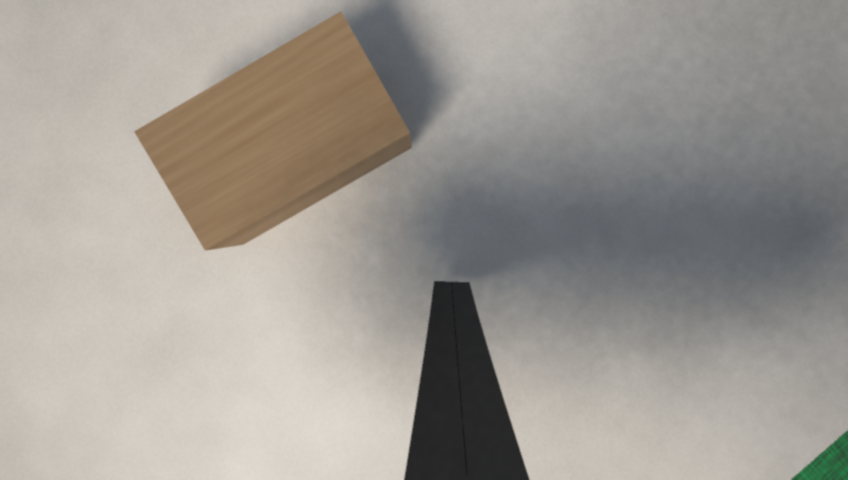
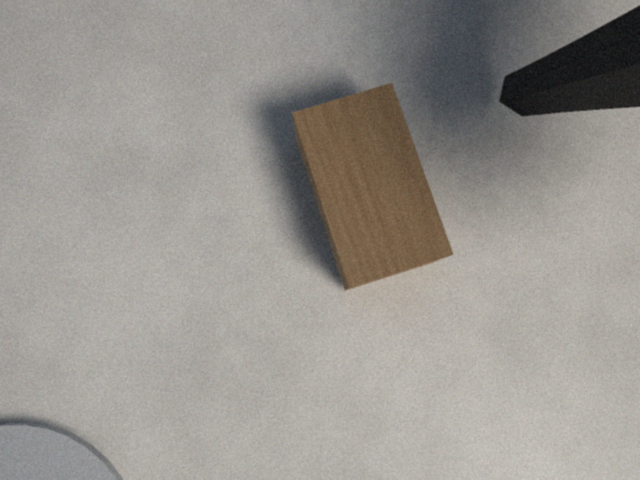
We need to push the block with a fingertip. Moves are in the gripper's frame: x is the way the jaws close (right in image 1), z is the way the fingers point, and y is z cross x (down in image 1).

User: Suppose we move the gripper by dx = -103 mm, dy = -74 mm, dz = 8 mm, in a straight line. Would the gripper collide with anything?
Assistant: Yes

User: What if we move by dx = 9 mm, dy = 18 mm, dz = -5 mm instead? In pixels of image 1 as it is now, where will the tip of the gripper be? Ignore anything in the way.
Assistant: (476, 350)
